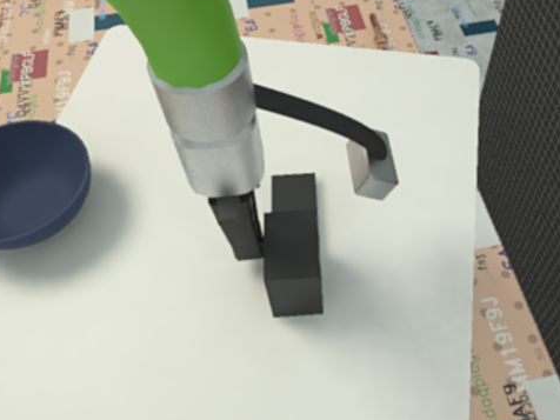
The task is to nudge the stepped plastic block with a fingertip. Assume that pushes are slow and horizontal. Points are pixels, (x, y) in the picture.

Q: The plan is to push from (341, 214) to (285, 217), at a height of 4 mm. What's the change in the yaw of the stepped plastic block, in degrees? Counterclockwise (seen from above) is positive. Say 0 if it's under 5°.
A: 32
